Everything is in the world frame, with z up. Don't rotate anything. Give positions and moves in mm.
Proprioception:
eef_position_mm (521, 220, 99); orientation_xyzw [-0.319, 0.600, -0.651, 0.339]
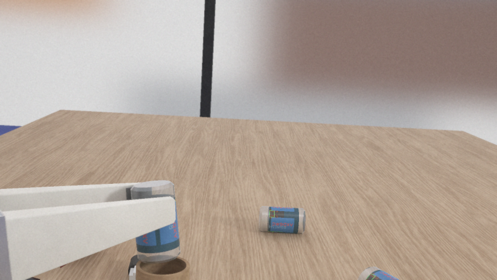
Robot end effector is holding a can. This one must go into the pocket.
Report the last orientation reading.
[-0.319, 0.600, -0.651, 0.339]
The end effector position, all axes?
(521, 220, 99)
